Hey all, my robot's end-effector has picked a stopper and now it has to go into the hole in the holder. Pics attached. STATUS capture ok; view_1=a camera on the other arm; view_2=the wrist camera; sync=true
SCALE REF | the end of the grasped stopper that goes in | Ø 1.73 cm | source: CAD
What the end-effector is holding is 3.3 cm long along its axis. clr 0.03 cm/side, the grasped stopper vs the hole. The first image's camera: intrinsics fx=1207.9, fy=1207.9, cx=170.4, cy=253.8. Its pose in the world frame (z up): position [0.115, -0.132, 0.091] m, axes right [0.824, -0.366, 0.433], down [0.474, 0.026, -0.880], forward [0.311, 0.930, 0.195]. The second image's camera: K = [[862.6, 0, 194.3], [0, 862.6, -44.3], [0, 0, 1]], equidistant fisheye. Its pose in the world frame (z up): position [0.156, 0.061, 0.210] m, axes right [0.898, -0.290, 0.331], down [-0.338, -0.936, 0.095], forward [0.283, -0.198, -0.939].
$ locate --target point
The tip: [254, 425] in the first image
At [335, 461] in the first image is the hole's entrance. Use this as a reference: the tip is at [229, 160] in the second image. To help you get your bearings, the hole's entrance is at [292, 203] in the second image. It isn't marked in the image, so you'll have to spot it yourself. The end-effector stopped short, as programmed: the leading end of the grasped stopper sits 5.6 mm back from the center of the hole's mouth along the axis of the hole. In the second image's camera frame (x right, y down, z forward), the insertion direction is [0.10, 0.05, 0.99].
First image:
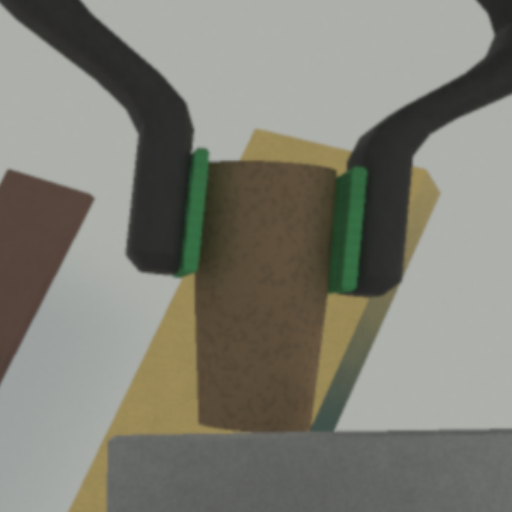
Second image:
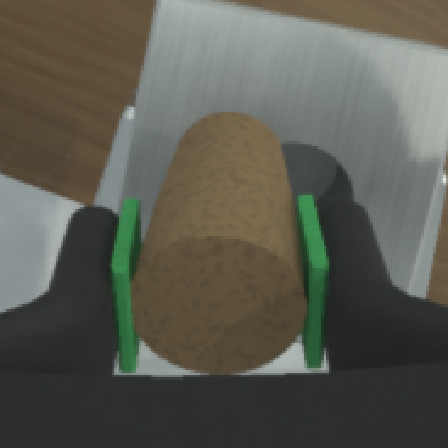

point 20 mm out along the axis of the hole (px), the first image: [328, 305]
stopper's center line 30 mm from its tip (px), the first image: [265, 195]
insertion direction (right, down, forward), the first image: [0.00, 0.95, -0.32]
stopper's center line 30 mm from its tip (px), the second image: [218, 290]
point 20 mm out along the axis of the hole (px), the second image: [294, 240]
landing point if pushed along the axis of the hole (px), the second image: [231, 152]
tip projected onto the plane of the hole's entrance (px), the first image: [255, 469]
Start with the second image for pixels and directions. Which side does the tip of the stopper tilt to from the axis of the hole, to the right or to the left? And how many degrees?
left, 1 degree
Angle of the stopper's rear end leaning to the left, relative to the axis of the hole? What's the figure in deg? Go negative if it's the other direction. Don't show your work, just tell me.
-1
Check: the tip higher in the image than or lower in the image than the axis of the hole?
higher
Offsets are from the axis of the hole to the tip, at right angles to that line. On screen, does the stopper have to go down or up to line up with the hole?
Down
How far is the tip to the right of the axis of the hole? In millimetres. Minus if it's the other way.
-9
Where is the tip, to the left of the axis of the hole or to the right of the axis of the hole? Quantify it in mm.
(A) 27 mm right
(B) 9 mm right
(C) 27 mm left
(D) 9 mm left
D
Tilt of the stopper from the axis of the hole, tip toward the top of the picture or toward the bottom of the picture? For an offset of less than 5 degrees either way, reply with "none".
up
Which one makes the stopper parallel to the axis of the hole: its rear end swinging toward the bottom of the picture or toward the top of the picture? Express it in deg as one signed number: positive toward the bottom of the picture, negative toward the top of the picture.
-17
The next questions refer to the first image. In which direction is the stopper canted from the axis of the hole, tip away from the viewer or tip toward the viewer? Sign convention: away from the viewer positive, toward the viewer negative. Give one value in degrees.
+17
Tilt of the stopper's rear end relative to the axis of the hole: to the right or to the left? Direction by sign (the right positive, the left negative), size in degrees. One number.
+5
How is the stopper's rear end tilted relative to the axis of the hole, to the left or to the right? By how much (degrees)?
right, 5 degrees
